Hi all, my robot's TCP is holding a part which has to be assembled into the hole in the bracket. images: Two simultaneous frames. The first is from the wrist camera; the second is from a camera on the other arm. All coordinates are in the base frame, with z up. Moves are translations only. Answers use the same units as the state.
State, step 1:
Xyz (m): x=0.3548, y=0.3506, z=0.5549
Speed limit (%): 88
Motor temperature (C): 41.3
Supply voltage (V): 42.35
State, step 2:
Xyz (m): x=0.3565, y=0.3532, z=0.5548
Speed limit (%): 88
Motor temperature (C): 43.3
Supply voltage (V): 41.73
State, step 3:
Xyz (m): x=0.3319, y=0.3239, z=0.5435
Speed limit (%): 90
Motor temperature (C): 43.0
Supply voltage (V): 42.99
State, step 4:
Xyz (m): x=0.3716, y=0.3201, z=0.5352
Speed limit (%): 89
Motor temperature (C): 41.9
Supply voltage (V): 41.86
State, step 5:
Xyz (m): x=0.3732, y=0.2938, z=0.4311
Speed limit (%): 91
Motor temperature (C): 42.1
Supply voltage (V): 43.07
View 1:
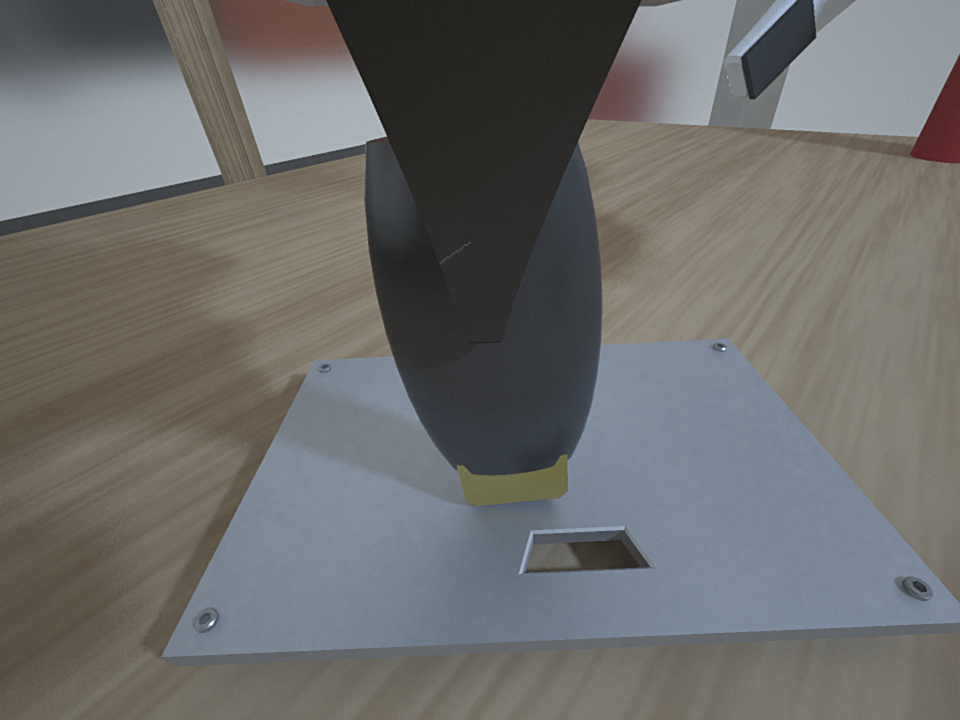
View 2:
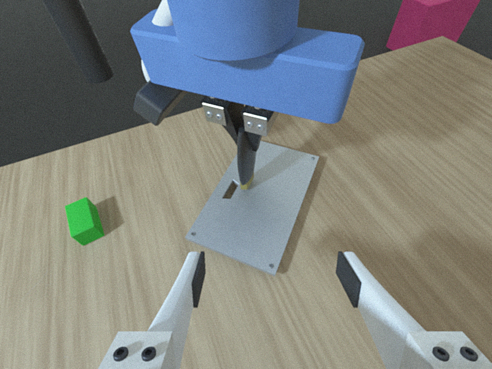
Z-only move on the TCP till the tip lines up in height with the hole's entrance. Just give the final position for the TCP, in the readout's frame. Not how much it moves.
x=0.3732, y=0.2938, z=0.4297
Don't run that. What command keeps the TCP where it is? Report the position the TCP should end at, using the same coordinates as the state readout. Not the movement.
x=0.3732, y=0.2938, z=0.4311
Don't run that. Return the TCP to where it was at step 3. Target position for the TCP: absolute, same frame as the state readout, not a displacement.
x=0.3319, y=0.3239, z=0.5435
